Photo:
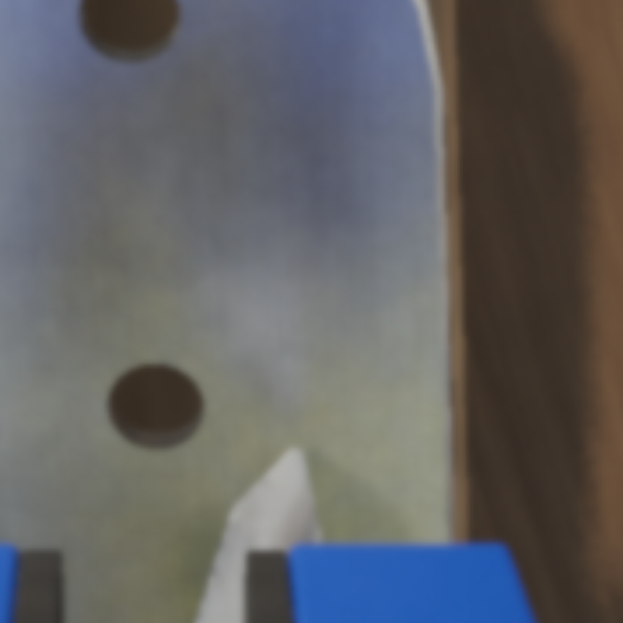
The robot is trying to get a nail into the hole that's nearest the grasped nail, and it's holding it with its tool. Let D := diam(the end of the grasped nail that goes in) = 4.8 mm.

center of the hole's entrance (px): [155, 406]
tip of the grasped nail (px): [296, 454]
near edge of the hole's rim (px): [157, 363]
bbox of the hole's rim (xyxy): [107, 363, 204, 449]
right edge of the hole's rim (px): [204, 409]
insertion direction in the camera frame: [0.05, -0.28, 0.96]
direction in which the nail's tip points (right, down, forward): [0.22, -0.27, 0.94]
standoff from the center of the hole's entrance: 1.9 mm
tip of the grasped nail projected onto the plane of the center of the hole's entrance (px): [295, 435]
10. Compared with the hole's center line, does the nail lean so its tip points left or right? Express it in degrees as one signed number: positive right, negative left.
+10
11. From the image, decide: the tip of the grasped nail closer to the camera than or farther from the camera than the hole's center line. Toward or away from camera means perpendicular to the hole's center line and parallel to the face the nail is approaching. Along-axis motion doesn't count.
farther
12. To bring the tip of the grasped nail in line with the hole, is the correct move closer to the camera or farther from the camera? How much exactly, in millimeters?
closer, 1.4 mm
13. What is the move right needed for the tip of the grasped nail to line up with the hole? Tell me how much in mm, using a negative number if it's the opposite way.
-7.9
